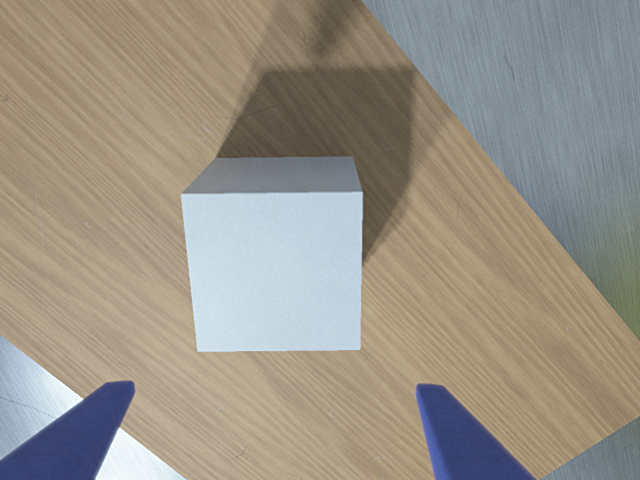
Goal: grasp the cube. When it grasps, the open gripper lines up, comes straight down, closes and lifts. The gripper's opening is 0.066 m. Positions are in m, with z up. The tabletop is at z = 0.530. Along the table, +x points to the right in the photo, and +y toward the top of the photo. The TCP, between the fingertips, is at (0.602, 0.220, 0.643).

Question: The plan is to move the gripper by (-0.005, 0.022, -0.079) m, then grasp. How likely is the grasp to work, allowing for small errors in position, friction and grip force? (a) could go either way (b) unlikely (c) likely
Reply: c

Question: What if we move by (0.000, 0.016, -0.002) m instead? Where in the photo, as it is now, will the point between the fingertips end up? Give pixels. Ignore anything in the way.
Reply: (273, 323)
